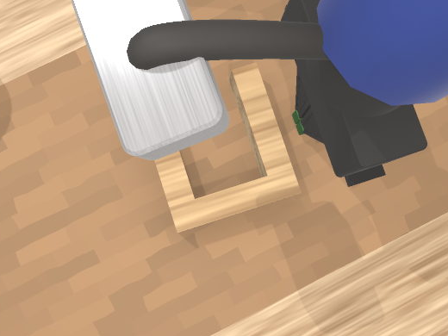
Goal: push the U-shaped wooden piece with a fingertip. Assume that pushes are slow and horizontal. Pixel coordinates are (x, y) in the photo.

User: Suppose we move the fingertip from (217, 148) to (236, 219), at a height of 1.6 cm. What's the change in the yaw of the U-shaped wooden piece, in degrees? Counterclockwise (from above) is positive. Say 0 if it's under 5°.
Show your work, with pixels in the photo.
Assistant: In the photo, it goes mostly down.
The center of mass is at (220, 159).
The push's line passes through the center of mass.
Pushing down, through the center of mass, slides it with almost no turn.
Answer: 0
